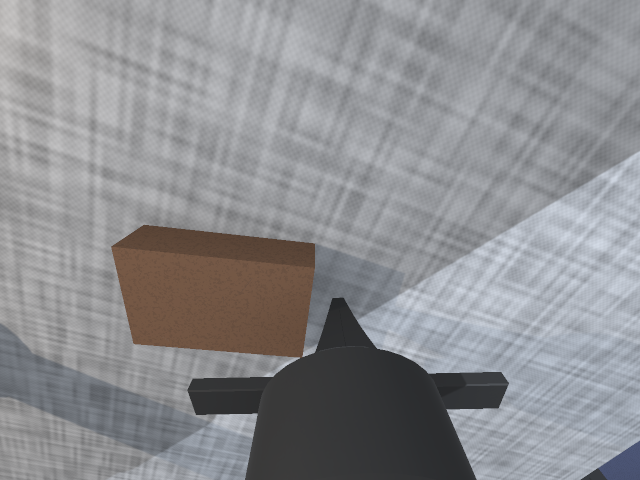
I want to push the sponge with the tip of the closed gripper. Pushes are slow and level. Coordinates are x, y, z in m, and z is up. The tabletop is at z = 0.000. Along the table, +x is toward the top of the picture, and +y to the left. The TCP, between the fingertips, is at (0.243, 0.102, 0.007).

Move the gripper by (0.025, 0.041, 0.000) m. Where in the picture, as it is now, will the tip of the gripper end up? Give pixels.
(264, 269)

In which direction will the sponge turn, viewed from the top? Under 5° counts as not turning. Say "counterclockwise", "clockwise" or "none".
counterclockwise

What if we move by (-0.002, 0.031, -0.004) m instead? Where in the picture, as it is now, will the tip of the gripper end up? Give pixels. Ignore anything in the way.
(285, 304)

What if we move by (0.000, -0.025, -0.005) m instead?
(377, 300)

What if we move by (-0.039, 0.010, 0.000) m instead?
(320, 353)
